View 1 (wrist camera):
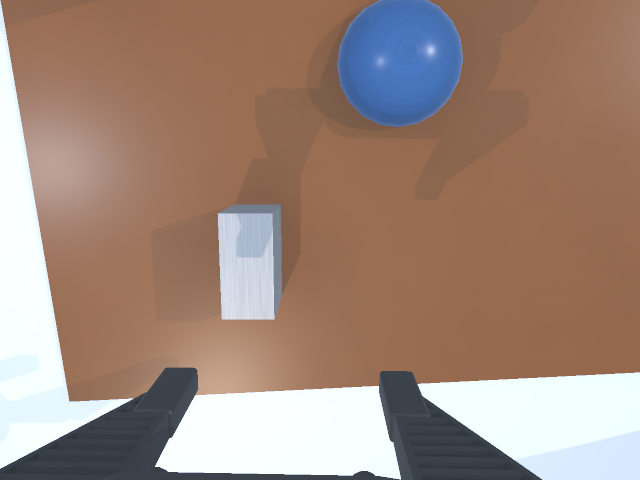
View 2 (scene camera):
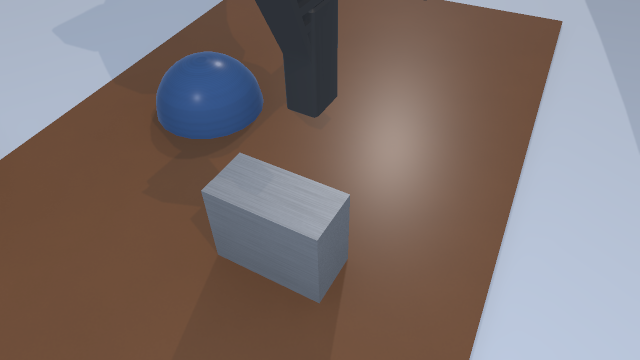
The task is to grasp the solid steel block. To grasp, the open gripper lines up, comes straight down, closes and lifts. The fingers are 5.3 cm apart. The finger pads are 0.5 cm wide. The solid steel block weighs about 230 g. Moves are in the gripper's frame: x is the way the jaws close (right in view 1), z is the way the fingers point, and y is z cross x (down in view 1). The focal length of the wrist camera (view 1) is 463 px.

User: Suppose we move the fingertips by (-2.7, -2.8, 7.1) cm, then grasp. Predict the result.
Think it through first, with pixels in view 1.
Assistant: Open fingertips: (177, 241) and (299, 243)
Their height above the table: 1.1 cm
Way in: clear.
The fingers overlap it by 2.2 cm from their tips.
Width at the pads: 2.0 cm
Once gripped, the pads press on it head-on.
Weight: about 230 g
Center of mass: (253, 258), 0.6 cm horizontally from the middle of where it's gripped
The pads can hold that.
Answer: It's held firmly, and lifts cleanly.

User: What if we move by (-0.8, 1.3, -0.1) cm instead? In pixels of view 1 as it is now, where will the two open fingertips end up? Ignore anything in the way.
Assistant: (171, 422) and (350, 426)

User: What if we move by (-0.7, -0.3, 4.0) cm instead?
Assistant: (206, 320) and (347, 322)

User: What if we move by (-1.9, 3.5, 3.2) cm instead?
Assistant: (173, 423) and (314, 426)
